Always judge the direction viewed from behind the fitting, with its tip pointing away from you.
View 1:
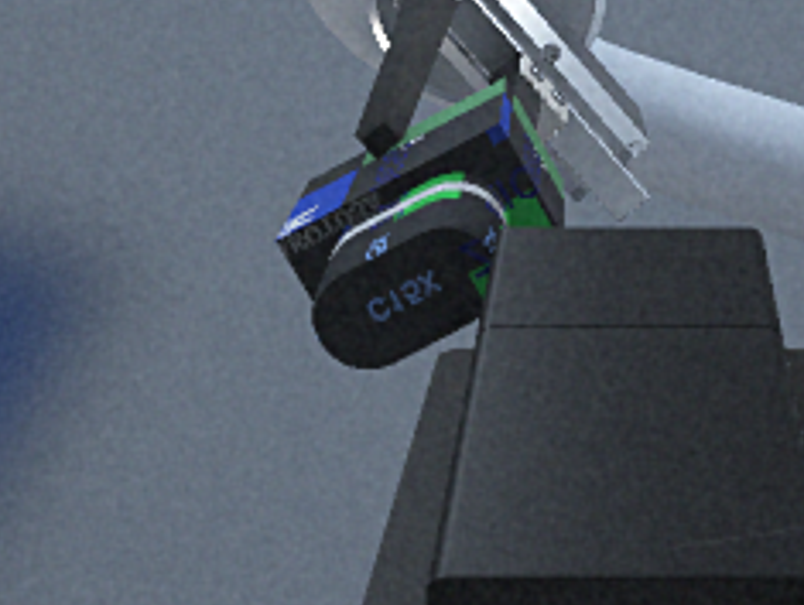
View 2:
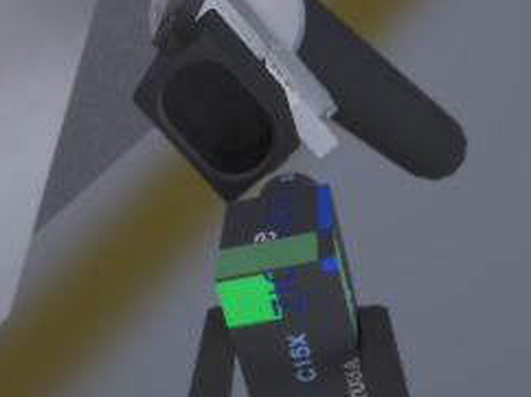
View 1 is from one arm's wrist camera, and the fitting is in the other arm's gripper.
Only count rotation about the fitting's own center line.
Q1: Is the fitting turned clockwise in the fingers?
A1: no

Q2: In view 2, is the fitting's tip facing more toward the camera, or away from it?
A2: away

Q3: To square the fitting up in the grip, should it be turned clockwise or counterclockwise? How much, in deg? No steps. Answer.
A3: 12° clockwise
